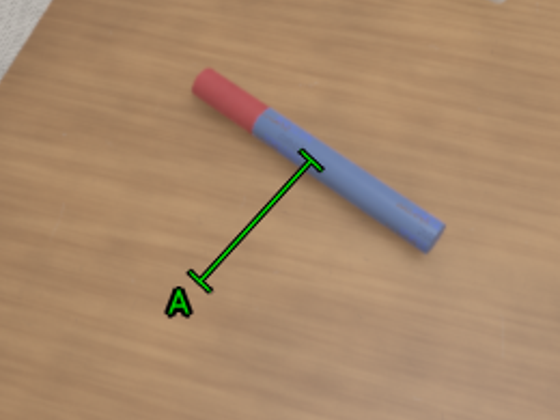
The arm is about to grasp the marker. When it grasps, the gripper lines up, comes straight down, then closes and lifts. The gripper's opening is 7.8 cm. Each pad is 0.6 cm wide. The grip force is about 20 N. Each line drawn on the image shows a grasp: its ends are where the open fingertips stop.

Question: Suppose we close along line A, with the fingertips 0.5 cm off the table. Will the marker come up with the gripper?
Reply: No
